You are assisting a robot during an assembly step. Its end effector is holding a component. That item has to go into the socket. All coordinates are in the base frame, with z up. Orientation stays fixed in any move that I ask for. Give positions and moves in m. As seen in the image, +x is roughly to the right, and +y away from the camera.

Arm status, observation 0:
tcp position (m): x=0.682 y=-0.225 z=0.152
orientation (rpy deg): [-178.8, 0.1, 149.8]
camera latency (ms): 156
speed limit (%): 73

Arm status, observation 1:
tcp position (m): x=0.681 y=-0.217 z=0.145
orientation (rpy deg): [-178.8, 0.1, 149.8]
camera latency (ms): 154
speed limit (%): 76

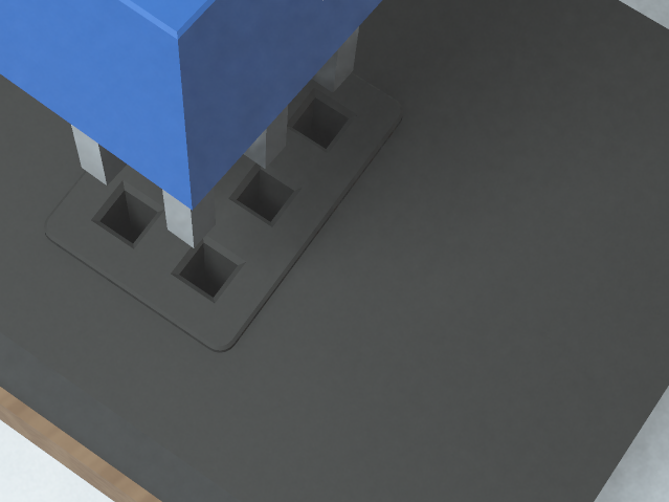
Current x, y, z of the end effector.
x=0.681 y=-0.217 z=0.145
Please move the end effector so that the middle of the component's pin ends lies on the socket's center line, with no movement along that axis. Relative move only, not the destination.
x=0.000 y=0.003 z=0.000
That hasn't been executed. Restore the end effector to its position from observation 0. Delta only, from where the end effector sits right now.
x=0.001 y=-0.008 z=0.007
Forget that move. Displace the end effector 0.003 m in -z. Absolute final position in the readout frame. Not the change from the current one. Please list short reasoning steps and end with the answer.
Now at x=0.681 y=-0.217 z=0.145
Move by x=0.000 y=0.000 z=-0.003
x: 0.681 + 0.000 = 0.681
y: -0.217 + 0.000 = -0.217
z: 0.145 - 0.003 = 0.142
Answer: x=0.681 y=-0.217 z=0.142
